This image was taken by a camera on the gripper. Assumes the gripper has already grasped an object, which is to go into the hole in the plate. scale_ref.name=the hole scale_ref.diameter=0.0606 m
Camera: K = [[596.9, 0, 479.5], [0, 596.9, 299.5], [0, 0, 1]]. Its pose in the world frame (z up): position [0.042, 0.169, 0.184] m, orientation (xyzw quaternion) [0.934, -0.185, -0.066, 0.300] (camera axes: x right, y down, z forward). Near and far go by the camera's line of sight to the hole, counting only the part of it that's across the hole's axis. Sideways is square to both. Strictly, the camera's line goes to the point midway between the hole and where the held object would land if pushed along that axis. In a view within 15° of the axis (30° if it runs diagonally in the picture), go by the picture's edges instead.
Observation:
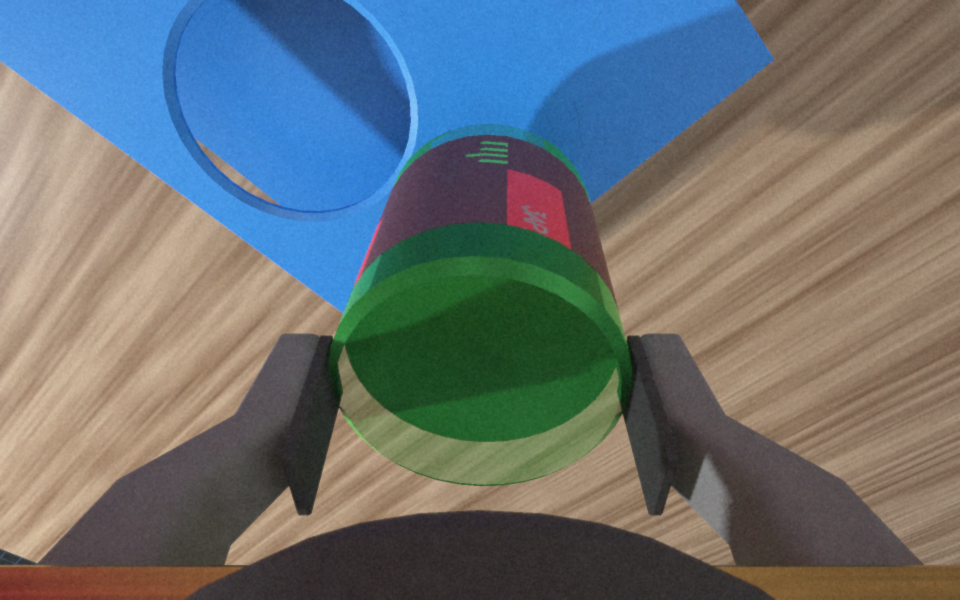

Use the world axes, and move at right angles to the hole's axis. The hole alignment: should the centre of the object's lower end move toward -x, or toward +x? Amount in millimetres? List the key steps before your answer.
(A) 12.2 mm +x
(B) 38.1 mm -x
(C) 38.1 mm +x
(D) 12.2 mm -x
Move to the right ≈ -55.4 mm, along [0.71, -0.70, 0.00]
Move away from the viewer ≈ -1.7 mm, along [-0.70, -0.71, 0.00]
x: -55.4 × 0.71 + -1.7 × -0.7 = -38.1 mm
So: B

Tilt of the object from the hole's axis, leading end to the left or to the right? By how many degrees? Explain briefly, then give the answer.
Leading end at (489, 220)
50 mm back along its center line: (481, 342)
If it were straight, that would be at (489, 347)
The difference has a component of 9.2 px to the left
At about 5.21 px/mm, that's 9.2 / 5.21 = 1.8 mm
Its rear end leans asin(1.8 / 50) = 2° that way, so its leading end points to the right
So: 2° right

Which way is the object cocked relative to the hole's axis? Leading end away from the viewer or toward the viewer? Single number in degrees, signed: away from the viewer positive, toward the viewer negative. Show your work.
If it were straight, the object would be seen about 28° from end-on
It's seen about 27° from end-on
Its rear end leans 28 - 27 = 1° toward the viewer, so its leading end points away from the viewer
So: +1

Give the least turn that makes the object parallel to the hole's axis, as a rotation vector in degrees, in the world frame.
[2, 1, 0]

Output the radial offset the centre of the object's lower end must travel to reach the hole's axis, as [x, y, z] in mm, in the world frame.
[-38.3, 40.0, 0.0]

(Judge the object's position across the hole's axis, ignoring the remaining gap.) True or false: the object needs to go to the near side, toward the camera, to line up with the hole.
True

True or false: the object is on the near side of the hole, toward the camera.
False

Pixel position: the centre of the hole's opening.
(292, 110)

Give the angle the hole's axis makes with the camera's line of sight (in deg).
25

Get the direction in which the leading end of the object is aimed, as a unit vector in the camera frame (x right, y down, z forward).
[0.04, -0.56, 0.82]

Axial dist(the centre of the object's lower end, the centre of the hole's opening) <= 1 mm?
no

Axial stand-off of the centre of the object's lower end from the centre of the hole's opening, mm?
17.2 mm

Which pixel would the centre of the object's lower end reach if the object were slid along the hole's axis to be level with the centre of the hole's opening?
(489, 190)

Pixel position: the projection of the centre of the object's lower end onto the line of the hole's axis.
(273, 134)
